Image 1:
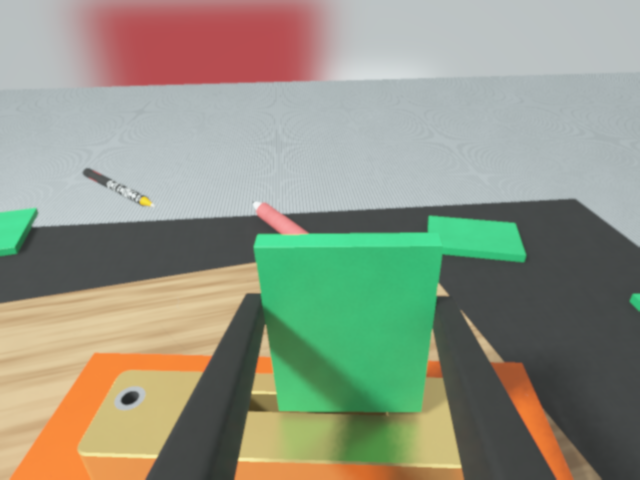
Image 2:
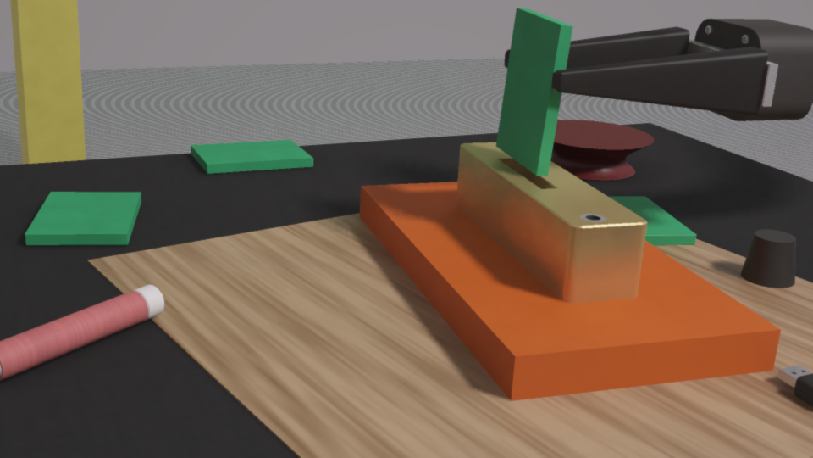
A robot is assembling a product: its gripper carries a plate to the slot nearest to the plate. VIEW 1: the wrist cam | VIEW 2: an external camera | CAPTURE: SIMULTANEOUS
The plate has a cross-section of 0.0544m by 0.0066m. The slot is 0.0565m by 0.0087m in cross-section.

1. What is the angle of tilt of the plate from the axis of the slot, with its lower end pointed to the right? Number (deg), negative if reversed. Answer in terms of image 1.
+1

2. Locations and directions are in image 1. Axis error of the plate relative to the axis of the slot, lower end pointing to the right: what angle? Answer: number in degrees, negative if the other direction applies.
+1

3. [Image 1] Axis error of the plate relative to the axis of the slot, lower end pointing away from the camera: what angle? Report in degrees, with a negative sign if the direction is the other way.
+3

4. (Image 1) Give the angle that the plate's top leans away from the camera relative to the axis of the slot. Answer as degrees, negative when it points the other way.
-3

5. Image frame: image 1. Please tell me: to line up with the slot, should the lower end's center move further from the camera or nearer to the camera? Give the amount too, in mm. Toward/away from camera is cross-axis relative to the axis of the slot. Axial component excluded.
further, 2.9 mm

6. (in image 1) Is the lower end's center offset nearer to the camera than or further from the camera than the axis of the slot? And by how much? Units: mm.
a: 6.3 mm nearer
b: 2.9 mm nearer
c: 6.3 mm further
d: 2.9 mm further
b

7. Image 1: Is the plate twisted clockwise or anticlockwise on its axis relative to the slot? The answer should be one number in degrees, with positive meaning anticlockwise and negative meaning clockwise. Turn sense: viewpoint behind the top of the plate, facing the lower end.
0

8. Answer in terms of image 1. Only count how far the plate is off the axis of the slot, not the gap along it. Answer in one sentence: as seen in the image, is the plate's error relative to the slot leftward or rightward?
Its error is rightward.

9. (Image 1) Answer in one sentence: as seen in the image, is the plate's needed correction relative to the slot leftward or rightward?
Its needed correction is leftward.

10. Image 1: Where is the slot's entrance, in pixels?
[314, 403]

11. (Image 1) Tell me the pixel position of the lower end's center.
[349, 404]

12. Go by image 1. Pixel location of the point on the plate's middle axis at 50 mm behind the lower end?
[348, 309]

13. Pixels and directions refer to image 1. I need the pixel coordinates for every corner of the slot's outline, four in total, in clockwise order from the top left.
[246, 392], [385, 396], [386, 414], [242, 410]

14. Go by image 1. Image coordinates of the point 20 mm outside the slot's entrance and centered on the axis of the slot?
[313, 367]

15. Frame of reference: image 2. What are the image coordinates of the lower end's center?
[520, 160]

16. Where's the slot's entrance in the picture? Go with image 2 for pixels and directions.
[526, 172]

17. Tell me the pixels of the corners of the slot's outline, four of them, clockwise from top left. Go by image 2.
[498, 158], [513, 158], [557, 188], [541, 188]

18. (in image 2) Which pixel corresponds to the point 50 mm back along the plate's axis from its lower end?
[535, 69]

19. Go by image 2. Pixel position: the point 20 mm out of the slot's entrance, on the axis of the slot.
[530, 136]

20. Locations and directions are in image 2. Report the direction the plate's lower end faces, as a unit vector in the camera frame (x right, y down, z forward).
[-0.12, 0.94, 0.33]

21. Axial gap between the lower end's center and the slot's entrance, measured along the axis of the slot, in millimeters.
2.8 mm

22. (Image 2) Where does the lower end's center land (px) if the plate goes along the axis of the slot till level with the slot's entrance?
[520, 165]

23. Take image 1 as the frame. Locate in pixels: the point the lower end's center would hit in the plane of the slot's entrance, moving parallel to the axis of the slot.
[349, 409]
